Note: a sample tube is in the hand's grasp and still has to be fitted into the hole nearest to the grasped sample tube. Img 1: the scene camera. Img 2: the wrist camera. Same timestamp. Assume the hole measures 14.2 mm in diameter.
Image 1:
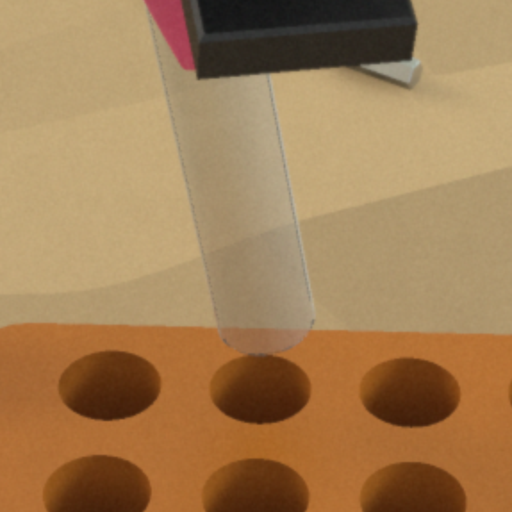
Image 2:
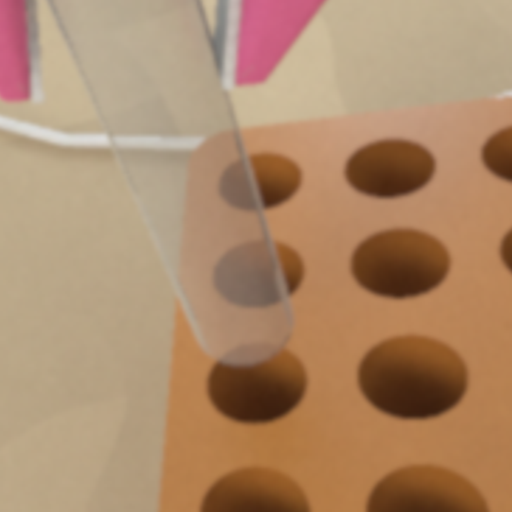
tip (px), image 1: [267, 325]
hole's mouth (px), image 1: [260, 388]
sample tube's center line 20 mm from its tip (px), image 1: [243, 210]
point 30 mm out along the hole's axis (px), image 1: [262, 220]
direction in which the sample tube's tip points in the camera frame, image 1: [0.12, 0.77, 0.63]
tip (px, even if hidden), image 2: [244, 324]
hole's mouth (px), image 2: [256, 382]
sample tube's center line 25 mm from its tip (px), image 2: [206, 222]
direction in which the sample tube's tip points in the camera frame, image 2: [0.35, 0.59, 0.73]
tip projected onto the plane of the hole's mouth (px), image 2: [258, 377]
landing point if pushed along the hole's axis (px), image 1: [266, 390]
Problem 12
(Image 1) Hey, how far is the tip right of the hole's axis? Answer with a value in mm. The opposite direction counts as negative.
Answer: 1
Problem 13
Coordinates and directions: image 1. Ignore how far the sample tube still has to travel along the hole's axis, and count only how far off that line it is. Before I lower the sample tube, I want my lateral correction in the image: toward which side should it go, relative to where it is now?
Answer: The left.
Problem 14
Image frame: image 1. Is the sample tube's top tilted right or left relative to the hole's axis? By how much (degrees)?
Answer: 10° left
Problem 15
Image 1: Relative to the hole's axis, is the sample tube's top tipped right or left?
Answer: left
